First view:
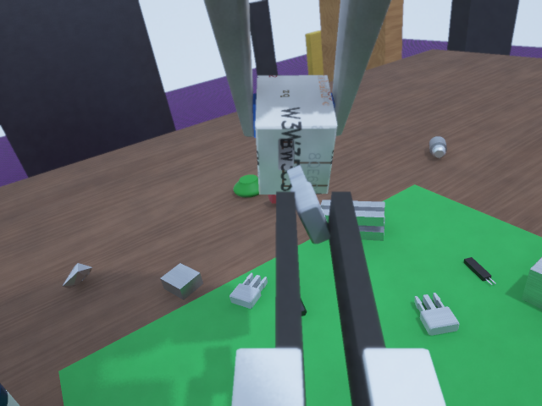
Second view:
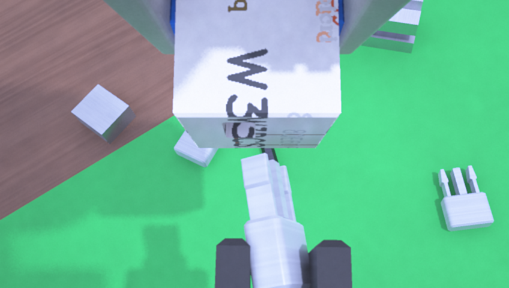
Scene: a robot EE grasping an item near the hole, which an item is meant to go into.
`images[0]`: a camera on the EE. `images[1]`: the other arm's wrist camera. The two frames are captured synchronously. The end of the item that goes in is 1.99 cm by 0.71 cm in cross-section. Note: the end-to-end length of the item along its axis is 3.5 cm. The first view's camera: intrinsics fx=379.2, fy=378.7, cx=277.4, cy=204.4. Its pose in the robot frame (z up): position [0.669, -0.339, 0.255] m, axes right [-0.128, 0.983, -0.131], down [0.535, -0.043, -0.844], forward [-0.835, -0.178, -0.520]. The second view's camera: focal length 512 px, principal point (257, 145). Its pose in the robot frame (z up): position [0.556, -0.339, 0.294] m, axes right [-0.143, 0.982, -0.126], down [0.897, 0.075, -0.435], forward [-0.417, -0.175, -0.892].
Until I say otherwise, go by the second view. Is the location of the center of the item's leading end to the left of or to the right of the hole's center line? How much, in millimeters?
6.7 mm right
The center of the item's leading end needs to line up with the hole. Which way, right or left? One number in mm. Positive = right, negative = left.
-6.7
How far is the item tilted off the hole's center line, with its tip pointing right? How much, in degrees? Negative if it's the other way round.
-9
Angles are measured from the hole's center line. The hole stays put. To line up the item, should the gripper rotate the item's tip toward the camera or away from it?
Rotate the tip 9° toward the camera.
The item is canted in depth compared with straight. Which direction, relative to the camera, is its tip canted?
Away from the camera
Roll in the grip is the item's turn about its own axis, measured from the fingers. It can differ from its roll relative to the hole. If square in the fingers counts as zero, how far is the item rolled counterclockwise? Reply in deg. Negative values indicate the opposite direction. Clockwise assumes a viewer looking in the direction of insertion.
22
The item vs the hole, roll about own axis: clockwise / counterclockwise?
Counterclockwise
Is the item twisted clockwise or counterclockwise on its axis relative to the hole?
Counterclockwise
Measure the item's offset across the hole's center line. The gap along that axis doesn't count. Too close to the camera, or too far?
Too far.
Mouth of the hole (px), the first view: (286, 154)
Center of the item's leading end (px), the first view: (299, 180)
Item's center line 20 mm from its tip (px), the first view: (308, 205)
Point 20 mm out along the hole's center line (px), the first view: (287, 183)
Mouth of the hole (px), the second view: (239, 130)
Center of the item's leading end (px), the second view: (264, 163)
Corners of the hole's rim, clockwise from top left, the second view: (221, 122), (255, 122), (255, 138), (226, 138)
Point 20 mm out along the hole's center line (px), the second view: (239, 208)
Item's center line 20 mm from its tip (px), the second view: (276, 234)
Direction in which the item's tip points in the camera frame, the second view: [-0.15, -0.94, 0.31]
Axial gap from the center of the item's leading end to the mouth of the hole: 7.0 mm
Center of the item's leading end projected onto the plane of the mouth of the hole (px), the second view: (264, 138)
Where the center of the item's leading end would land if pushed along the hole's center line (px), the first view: (298, 171)
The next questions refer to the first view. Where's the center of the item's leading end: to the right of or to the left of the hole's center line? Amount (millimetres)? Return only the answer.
5.8 mm right
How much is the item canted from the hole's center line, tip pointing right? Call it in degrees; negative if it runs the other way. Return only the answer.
-9
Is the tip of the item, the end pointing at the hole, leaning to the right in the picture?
No
